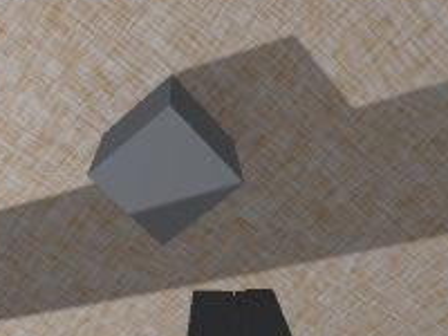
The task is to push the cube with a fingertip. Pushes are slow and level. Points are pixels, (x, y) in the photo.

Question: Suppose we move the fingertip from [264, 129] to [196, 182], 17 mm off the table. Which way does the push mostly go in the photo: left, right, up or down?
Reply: left

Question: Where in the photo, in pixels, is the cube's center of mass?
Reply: [167, 156]

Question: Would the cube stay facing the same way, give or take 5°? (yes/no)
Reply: no
